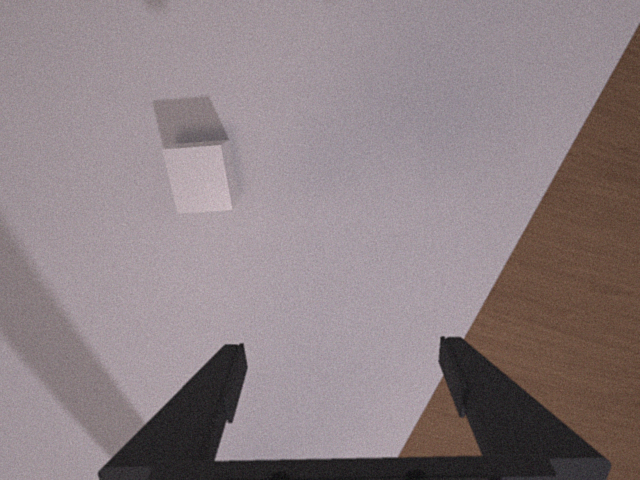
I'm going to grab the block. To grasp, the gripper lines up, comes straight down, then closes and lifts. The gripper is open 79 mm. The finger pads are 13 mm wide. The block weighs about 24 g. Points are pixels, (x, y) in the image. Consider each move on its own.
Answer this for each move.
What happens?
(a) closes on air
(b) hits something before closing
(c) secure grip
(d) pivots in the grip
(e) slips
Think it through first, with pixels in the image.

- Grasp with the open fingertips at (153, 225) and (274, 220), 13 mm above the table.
Way in: clear.
Between the pads: nothing. They close 4 mm to the side of it.
Answer: a

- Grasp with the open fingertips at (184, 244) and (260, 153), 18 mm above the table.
Way in: clear.
The fingers overlap it by 2 mm from their tips.
They meet a corner or a slope.
That's too steep for friction to hold.
Answer: e

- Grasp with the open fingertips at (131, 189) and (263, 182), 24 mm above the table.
Way in: clear.
Between the pads: nothing. They close 3 mm short of it.
Answer: a

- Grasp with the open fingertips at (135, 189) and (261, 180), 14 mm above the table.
Way in: clear.
The fingers overlap it by 6 mm from their tips.
Width at the pads: 33 mm
Once gripped, the pads press on it head-on.
Weight: about 24 g
Center of mass: (203, 176), 4 mm horizontally from the middle of where it's gripped
The pads can hold that.
Answer: c

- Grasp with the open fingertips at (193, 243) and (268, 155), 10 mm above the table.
Way in: clear.
The fingers overlap it by 10 mm from their tips.
They meet a corner or a slope.
That's too steep for friction to hold.
Answer: e

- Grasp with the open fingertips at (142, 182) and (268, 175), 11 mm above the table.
Way in: clear.
The fingers overlap it by 9 mm from their tips.
Width at the pads: 33 mm
Once gripped, the pads press on it head-on.
Weight: about 24 g
Center of mass: (203, 176), 1 mm horizontally from the middle of where it's gripped
The pads can hold that.
Answer: c
